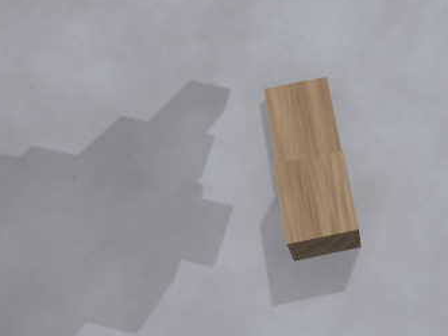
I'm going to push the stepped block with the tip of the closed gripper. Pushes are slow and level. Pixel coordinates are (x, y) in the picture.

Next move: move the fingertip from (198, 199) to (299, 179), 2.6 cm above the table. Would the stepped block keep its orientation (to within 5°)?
Yes
